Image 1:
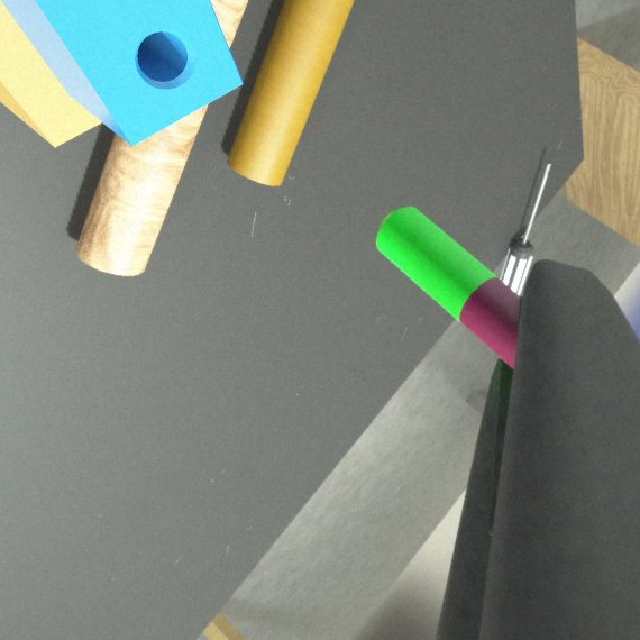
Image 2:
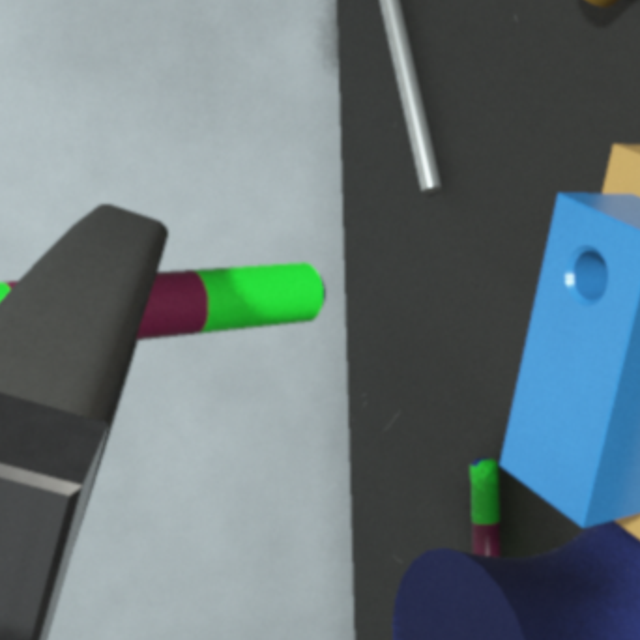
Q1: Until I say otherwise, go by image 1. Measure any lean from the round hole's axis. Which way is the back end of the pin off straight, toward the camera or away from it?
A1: Toward the camera, by 2°.

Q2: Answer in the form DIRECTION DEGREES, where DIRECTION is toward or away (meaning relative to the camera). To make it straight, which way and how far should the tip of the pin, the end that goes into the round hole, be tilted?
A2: toward 2

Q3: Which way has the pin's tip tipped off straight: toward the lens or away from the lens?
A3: Away from the lens, by 2°.

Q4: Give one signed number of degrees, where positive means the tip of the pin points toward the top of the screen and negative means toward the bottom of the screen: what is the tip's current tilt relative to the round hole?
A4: 4

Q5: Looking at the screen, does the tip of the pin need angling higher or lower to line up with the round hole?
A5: Lower
